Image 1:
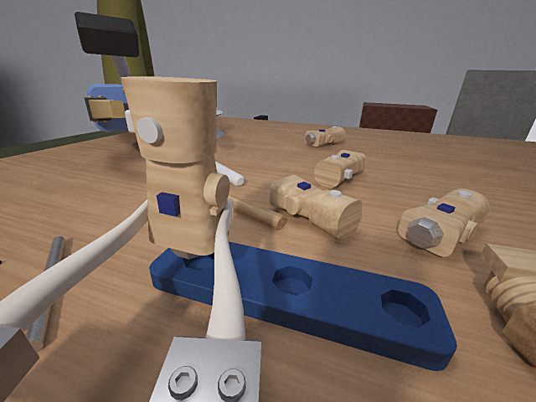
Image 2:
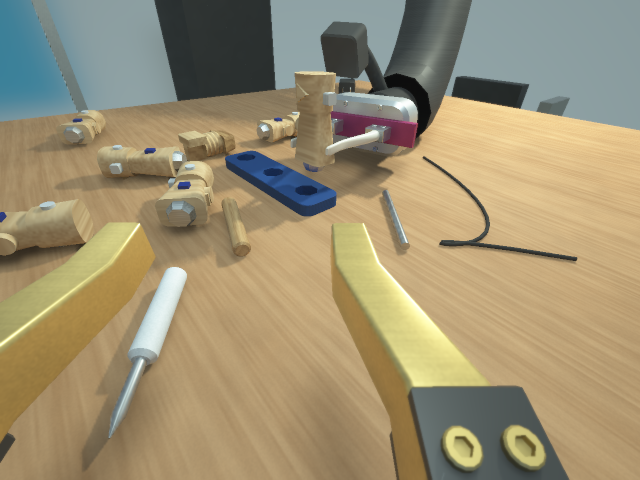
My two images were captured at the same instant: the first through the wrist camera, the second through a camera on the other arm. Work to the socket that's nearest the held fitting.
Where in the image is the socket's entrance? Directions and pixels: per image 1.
(202, 257)
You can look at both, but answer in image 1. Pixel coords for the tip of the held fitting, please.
(191, 248)
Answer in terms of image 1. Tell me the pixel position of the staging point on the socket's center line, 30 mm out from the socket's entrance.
(196, 203)
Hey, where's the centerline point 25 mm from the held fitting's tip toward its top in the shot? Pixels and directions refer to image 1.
(185, 196)
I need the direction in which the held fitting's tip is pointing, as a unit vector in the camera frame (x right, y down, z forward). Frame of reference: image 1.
[-0.05, 0.88, 0.47]
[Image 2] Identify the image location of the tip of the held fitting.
(314, 168)
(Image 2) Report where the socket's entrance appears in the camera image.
(306, 190)
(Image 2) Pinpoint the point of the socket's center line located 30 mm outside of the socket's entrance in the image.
(305, 152)
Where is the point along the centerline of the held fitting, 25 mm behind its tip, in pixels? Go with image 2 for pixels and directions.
(314, 135)
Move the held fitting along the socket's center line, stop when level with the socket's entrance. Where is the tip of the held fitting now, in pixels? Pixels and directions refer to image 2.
(314, 185)
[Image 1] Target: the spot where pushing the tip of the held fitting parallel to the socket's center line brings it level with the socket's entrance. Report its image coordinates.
(194, 273)
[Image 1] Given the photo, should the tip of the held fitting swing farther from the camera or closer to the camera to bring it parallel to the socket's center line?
Closer
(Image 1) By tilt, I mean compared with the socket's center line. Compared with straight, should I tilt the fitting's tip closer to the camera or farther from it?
Closer to the camera.
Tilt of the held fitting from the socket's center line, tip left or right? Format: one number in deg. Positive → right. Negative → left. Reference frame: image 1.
0
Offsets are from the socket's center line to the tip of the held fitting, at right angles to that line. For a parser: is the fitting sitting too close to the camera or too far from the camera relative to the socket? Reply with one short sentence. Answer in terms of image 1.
It is too close to the camera.
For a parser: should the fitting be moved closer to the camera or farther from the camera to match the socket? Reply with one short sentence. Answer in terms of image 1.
It should be moved farther from the camera.
